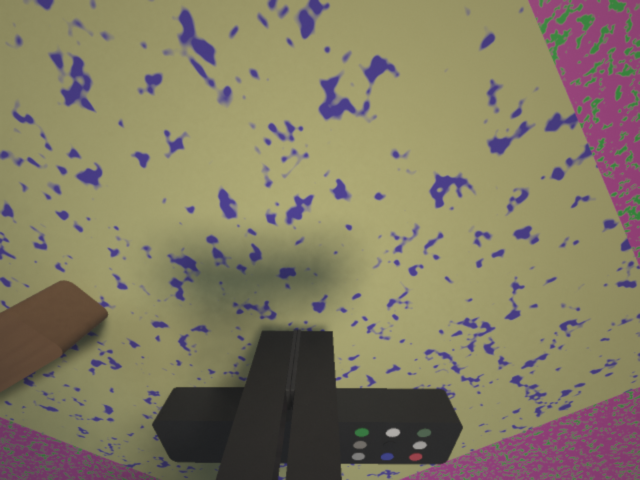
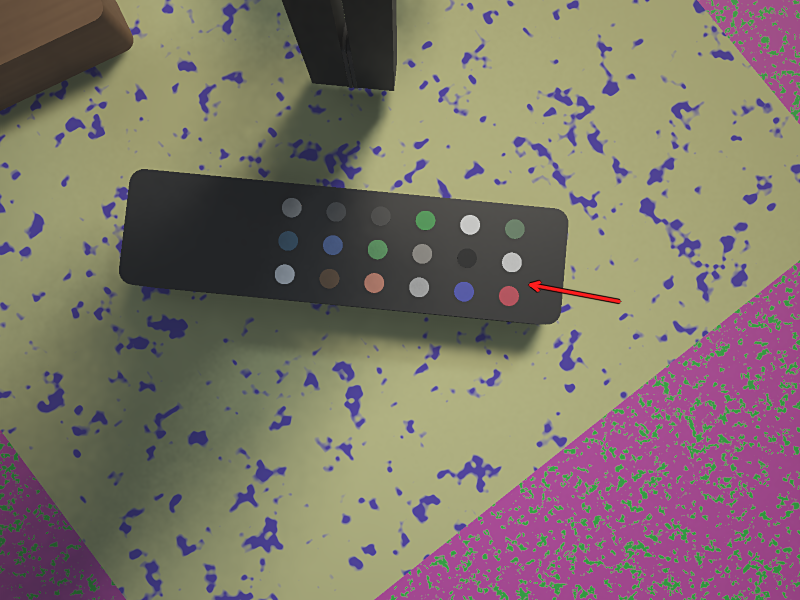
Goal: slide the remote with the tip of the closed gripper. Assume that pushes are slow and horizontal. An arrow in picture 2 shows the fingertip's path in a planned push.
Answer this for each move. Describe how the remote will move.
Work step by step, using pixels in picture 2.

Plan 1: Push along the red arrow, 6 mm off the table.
Center of mass: (346, 249)
Path: (619, 301) to (530, 284)
The line of the push goes through the center of mass.
That leaves almost no lever to turn it.
Answer: It slides along with almost no turn.
